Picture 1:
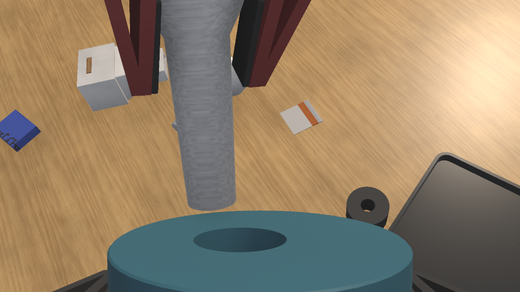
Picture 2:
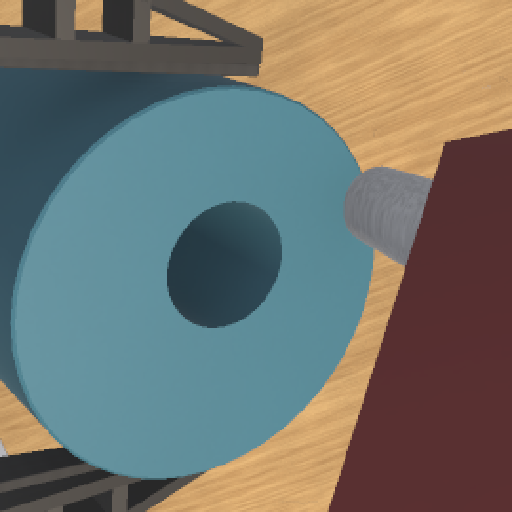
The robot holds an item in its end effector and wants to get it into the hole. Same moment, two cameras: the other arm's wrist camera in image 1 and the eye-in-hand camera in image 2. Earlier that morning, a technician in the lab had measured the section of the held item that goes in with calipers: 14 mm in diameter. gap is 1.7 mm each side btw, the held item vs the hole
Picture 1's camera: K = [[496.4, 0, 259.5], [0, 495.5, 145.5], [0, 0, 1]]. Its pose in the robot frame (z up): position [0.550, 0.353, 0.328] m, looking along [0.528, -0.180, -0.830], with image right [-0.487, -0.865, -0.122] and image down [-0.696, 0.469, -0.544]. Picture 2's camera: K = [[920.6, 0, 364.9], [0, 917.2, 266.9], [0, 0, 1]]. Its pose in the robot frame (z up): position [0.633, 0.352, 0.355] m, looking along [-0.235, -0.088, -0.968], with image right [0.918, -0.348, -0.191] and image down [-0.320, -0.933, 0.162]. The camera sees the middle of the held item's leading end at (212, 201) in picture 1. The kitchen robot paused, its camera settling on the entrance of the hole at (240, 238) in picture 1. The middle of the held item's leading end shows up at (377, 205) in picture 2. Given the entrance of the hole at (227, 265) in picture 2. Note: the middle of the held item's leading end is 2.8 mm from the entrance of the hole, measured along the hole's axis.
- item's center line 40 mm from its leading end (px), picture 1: (196, 24)
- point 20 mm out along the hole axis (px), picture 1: (239, 131)
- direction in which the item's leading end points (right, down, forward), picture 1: [0.06, 0.96, 0.27]
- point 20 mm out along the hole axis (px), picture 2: (320, 319)
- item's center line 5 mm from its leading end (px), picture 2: (396, 213)
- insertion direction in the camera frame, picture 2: [-0.64, -0.31, 0.70]
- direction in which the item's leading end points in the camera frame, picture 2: [-0.49, -0.27, 0.83]
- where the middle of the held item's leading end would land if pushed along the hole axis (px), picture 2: (365, 200)
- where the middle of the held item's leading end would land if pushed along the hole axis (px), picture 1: (212, 213)

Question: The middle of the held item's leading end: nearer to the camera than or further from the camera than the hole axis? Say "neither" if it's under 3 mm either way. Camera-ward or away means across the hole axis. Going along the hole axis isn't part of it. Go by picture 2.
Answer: further

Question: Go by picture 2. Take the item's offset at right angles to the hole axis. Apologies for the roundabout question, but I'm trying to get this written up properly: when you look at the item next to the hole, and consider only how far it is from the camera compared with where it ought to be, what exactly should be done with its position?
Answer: Move it closer to the camera

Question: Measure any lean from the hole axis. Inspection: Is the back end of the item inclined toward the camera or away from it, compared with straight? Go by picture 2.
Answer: The back end is inclined 12° toward the camera.

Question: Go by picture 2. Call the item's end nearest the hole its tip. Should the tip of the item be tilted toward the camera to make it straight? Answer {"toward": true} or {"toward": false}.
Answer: {"toward": true}
